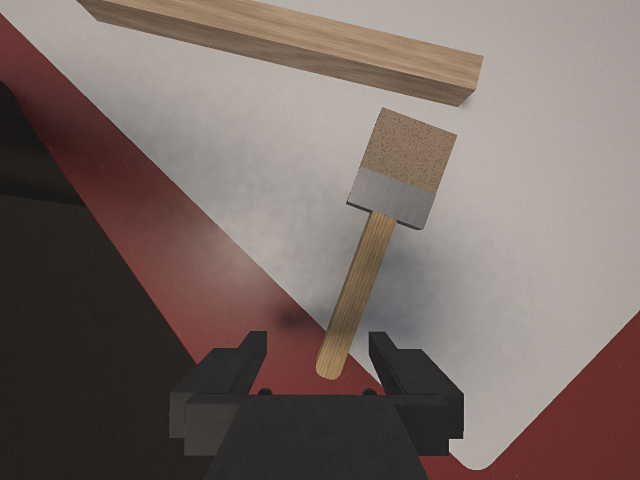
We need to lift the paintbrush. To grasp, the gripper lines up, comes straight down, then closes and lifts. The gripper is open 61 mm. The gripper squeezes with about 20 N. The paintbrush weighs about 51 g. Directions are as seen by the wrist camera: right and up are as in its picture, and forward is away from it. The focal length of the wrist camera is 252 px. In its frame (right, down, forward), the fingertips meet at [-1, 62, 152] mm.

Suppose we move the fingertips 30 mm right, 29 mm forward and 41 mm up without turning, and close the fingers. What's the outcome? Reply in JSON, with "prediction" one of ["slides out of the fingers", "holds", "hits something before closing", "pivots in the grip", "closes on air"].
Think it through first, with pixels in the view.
Open fingertips: [317, 268] and [402, 269]
Their height above the table: 7 mm
Way in: clear.
The fingers overlap it by 5 mm from their tips.
Width at the pads: 23 mm
Once gripped, the pads press on it head-on.
Weight: about 51 g
Center of mass: [382, 217], 40 mm horizontally from the middle of where it's gripped
The pads can hold that.
Answer: {"prediction": "holds"}

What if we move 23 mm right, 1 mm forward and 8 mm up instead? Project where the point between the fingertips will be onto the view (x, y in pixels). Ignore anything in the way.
[356, 328]

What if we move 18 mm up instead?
[317, 311]

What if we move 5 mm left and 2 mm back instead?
[309, 343]

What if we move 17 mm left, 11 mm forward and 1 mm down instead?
[291, 336]

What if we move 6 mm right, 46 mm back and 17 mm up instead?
[331, 345]

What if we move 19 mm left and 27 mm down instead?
[287, 387]
